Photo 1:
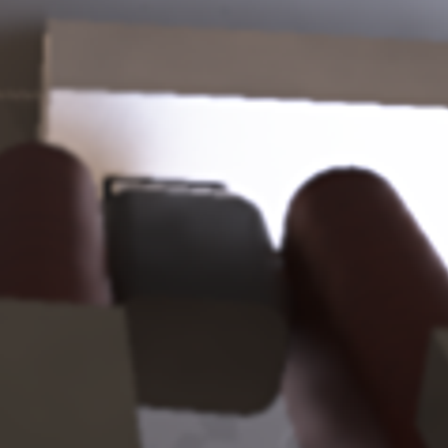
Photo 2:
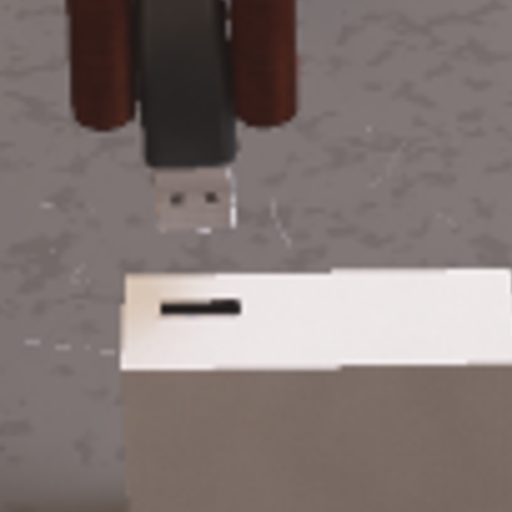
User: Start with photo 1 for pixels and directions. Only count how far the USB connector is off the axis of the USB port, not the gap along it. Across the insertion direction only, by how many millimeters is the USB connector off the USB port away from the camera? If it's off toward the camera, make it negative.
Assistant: -2.9 mm
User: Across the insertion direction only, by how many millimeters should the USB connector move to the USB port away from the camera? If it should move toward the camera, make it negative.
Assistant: +2.9 mm
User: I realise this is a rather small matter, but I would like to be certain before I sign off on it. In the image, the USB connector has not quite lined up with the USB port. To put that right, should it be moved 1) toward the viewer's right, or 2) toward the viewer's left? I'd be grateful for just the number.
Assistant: 2
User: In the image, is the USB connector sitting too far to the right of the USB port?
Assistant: Yes
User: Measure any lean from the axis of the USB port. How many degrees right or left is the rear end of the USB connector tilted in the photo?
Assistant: 2.0° left.
